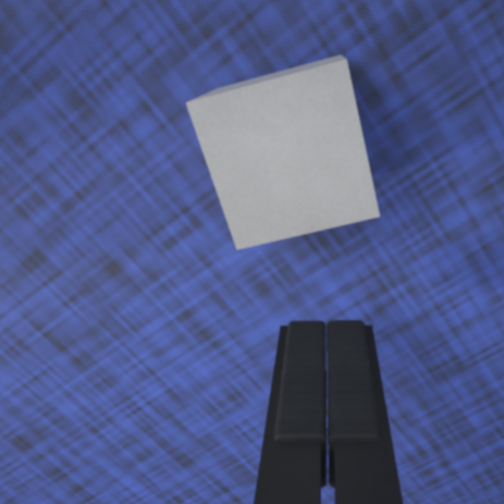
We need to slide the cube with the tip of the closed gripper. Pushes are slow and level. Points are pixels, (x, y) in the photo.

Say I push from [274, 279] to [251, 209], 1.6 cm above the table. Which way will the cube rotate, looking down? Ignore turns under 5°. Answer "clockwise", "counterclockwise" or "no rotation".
clockwise
